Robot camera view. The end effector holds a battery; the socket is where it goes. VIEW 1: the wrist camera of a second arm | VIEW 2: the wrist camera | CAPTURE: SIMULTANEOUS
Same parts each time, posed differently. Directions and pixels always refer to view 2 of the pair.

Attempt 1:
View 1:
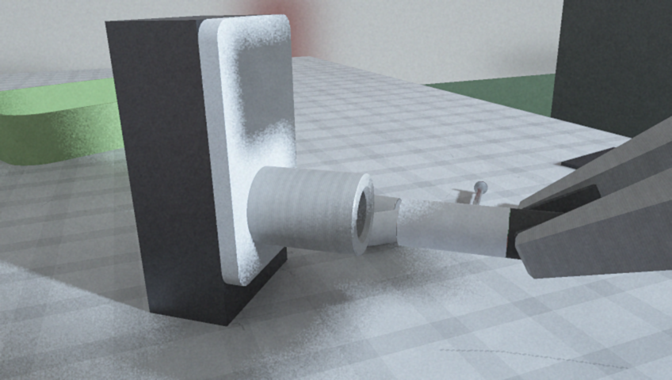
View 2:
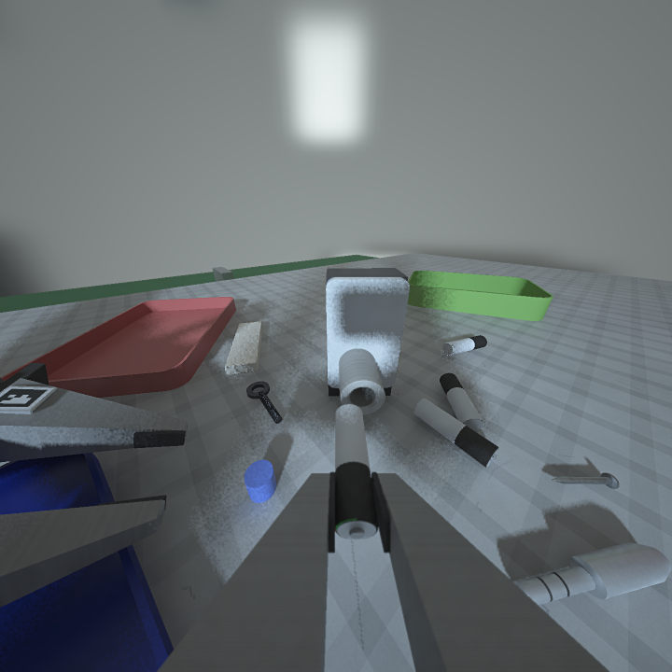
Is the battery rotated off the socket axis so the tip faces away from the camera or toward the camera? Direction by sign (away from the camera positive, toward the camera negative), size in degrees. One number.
0
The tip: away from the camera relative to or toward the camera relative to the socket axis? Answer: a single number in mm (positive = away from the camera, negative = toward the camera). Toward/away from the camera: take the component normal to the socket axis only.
-4.0
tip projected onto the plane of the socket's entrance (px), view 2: (347, 395)

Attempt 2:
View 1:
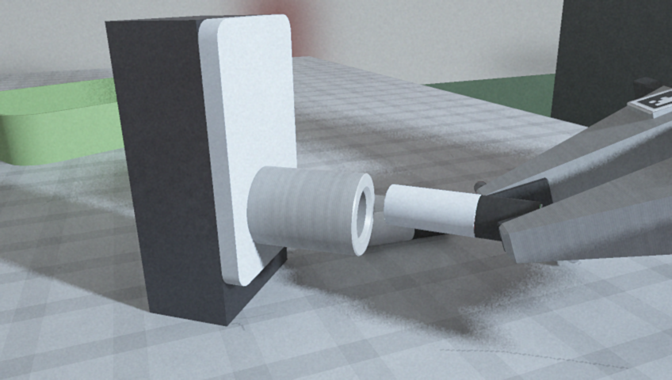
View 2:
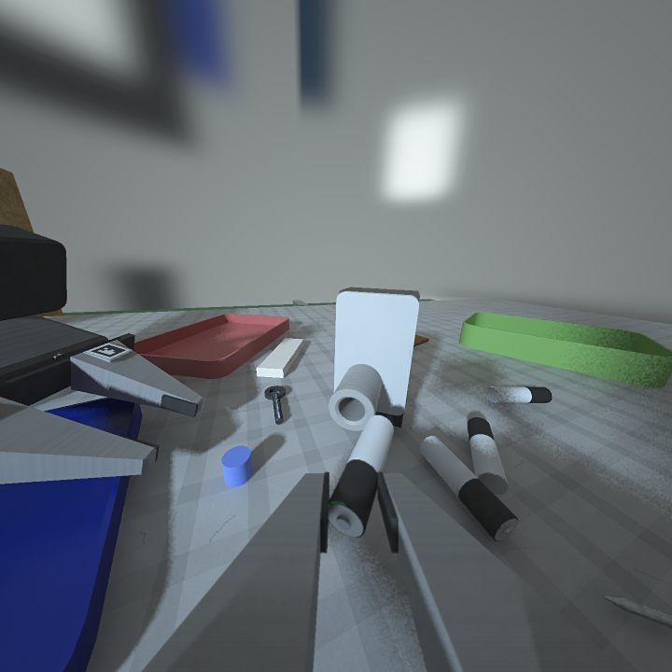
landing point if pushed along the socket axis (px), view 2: (381, 421)

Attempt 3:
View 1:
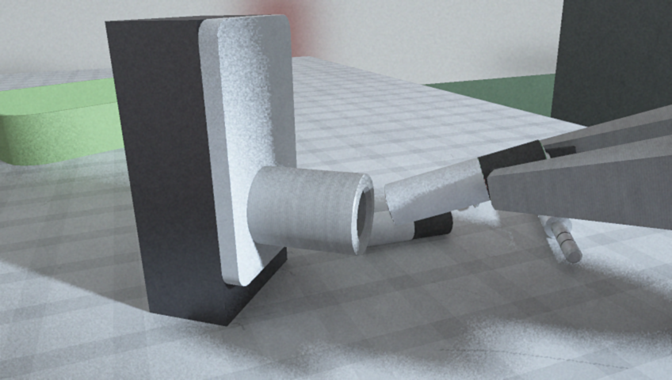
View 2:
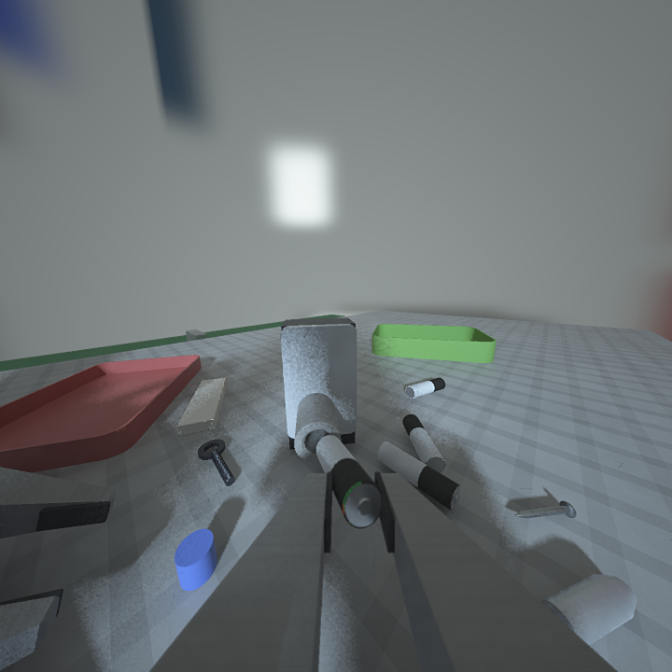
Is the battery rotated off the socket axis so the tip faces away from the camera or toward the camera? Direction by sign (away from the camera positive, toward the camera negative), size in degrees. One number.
+19
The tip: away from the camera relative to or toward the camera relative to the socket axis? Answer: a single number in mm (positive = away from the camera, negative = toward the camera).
-1.7
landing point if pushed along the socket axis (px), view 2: (327, 439)
